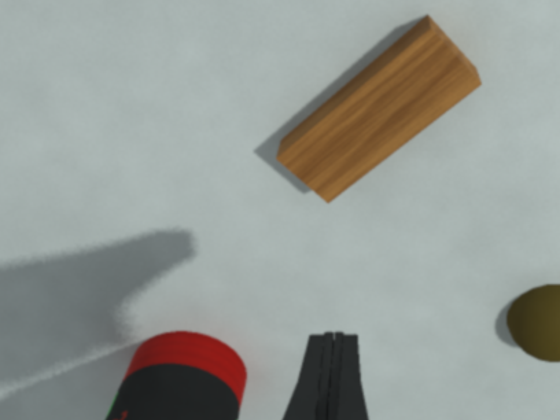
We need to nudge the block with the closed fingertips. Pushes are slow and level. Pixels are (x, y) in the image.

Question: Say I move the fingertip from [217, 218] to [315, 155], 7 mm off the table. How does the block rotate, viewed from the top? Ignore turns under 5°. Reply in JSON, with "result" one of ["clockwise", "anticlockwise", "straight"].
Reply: {"result": "straight"}
